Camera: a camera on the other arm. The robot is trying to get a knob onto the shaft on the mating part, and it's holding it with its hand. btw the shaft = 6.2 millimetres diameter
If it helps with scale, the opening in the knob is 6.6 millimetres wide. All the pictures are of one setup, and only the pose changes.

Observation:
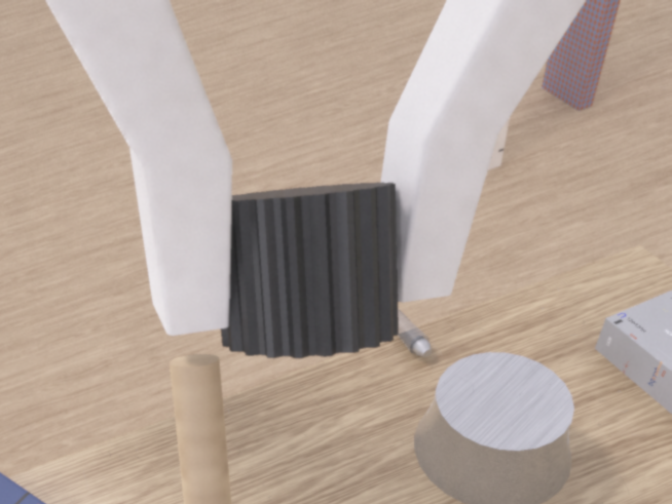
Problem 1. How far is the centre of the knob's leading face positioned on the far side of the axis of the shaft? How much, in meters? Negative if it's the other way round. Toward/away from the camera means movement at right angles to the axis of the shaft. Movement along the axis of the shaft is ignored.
0.007

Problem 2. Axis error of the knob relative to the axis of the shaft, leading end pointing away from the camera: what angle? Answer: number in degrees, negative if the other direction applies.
0
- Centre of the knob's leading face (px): (308,335)
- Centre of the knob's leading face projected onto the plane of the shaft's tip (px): (308,338)
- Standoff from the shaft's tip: 0.000 m

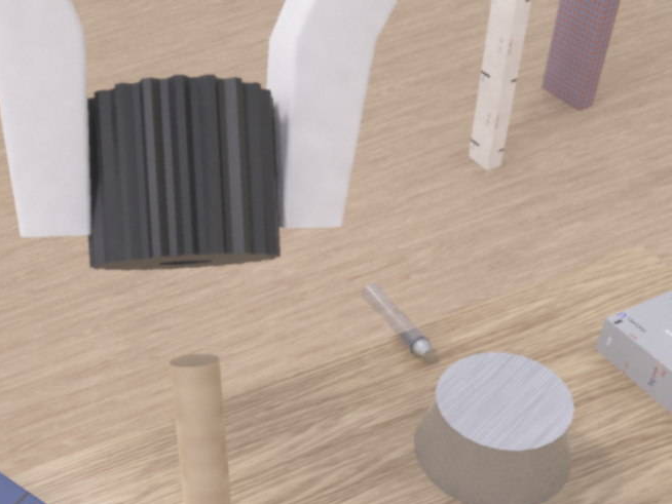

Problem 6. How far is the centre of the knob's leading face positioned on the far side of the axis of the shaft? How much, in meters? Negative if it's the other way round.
0.000

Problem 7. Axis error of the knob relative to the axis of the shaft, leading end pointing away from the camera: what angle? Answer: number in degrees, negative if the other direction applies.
-11
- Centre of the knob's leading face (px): (185,262)
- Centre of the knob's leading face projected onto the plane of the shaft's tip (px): (194,360)
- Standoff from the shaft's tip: 0.012 m

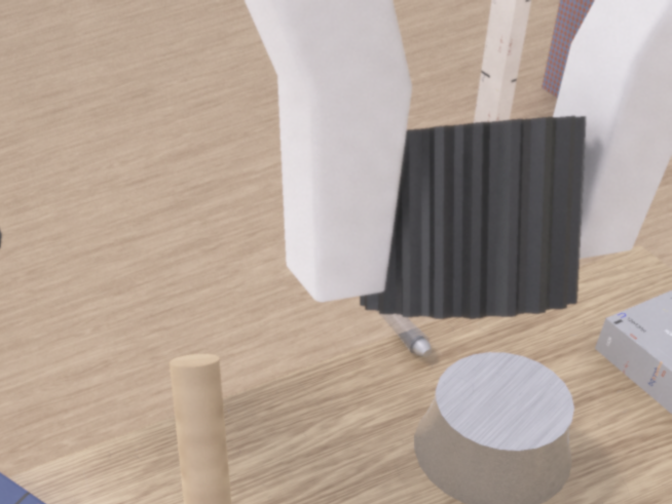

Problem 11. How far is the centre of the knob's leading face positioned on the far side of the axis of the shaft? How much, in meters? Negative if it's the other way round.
-0.002

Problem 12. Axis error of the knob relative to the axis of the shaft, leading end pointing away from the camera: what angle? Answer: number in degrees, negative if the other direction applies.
-2
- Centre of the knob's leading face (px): (463,300)
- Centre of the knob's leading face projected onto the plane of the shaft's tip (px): (463,350)
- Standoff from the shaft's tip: 0.006 m

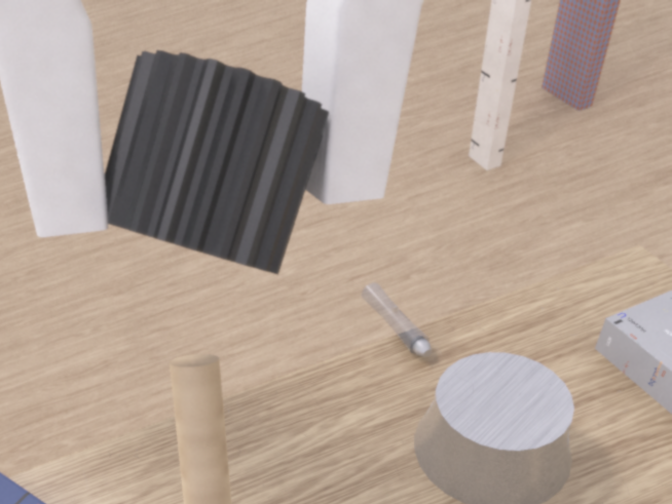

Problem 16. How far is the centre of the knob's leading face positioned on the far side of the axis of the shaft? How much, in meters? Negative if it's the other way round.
-0.001

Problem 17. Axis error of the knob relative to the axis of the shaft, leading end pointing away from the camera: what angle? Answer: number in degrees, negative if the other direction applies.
-5
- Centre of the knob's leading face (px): (185,246)
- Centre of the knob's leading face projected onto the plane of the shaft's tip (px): (196,362)
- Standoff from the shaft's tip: 0.014 m

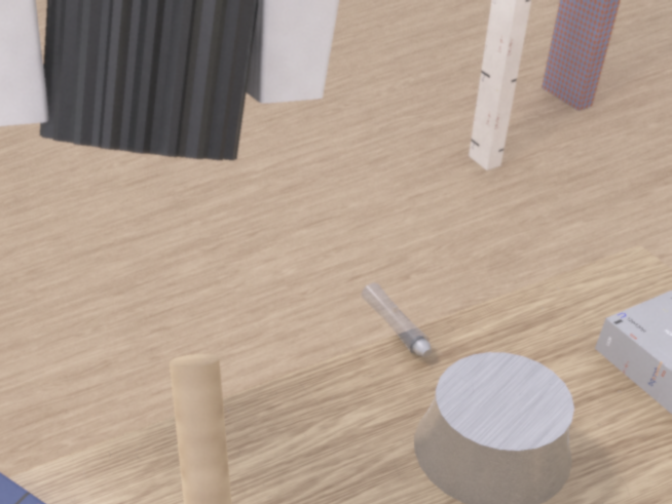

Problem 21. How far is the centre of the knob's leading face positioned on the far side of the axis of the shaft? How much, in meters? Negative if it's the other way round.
0.000

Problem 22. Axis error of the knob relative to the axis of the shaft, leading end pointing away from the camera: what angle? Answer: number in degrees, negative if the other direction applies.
5
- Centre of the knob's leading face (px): (139,147)
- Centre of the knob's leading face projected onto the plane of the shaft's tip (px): (162,362)
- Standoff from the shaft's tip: 0.026 m

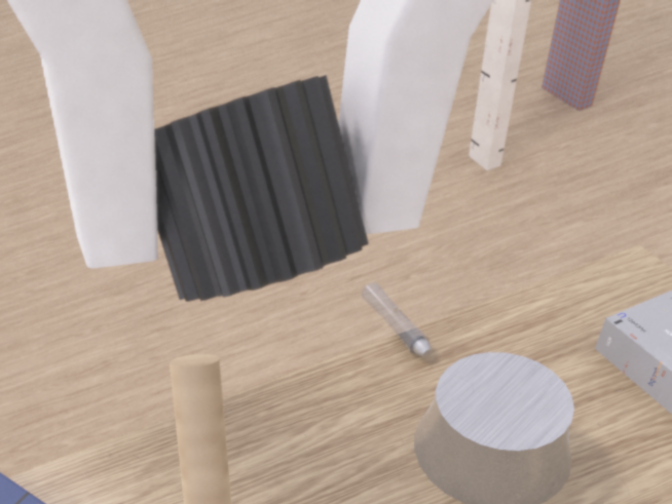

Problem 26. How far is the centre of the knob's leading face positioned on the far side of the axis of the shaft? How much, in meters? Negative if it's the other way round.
-0.002

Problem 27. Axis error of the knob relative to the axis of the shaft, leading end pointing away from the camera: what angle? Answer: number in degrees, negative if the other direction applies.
-1
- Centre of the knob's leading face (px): (271,269)
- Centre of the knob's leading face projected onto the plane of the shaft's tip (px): (277,357)
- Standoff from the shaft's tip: 0.011 m

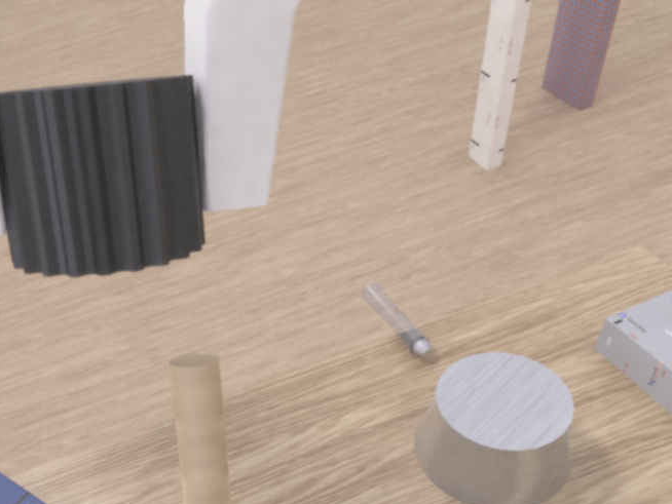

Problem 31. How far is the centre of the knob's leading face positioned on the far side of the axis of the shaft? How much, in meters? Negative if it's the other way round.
-0.001

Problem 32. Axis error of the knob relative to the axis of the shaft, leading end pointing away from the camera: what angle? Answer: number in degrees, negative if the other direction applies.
7
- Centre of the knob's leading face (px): (109,251)
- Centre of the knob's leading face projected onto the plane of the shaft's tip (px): (123,369)
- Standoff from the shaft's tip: 0.015 m

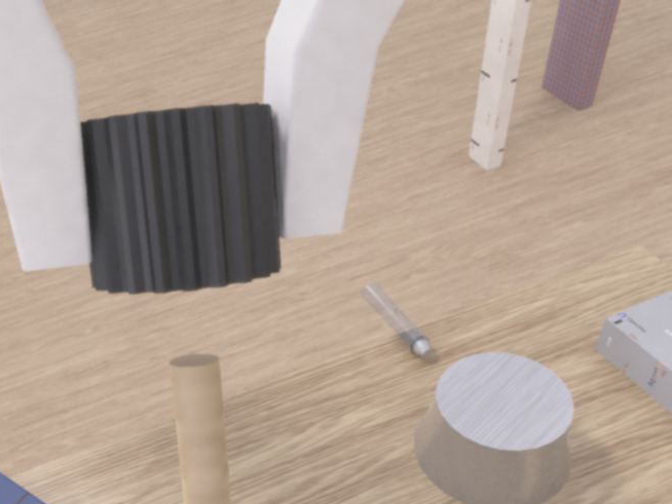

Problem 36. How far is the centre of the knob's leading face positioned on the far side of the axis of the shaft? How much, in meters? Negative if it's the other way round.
0.000

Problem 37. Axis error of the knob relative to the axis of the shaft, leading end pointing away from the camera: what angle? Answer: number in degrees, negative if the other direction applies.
0
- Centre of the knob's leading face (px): (186,276)
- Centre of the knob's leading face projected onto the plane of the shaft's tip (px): (194,360)
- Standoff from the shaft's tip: 0.011 m
